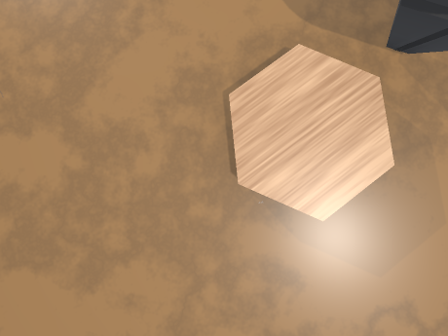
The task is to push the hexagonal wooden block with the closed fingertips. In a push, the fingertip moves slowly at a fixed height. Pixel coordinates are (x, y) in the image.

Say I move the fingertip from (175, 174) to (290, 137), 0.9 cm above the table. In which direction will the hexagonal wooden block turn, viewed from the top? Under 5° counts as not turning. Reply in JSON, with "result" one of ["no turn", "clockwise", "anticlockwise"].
{"result": "no turn"}
